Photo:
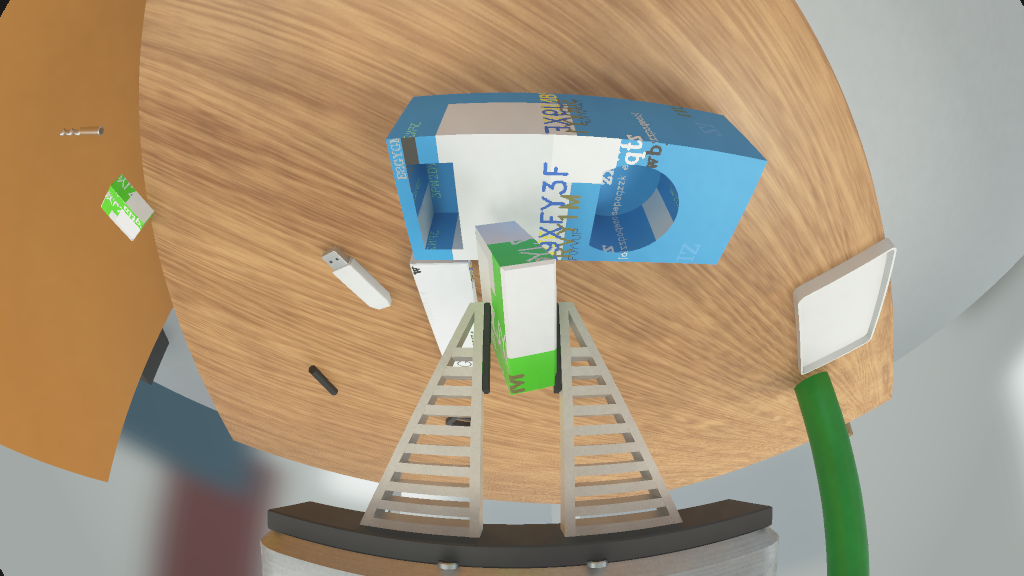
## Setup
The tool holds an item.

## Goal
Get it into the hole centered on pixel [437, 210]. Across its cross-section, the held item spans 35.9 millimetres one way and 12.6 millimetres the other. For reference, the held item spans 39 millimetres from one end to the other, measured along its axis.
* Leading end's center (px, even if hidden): (498, 275)
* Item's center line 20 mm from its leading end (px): (513, 301)
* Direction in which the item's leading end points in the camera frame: [-0.25, -0.41, 0.88]
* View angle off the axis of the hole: 39°
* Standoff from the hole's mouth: 0.021 m
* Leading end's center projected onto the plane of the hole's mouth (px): (500, 233)
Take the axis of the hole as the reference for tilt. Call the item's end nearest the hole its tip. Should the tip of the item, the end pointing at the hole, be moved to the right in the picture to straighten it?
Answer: Yes
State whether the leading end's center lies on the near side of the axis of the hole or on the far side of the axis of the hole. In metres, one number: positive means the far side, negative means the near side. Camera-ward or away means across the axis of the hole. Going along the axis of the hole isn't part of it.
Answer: 0.007
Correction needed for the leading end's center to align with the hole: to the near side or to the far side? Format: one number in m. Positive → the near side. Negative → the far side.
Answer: 0.007
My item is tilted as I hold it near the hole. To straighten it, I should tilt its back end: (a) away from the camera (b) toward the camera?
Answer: a
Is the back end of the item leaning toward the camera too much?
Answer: Yes
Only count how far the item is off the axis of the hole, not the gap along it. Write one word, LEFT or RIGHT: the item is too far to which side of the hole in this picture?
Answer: RIGHT
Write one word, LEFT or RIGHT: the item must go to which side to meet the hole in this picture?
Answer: LEFT
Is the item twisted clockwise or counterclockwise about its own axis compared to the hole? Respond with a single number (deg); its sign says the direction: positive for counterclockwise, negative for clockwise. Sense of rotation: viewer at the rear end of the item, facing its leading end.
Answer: 0
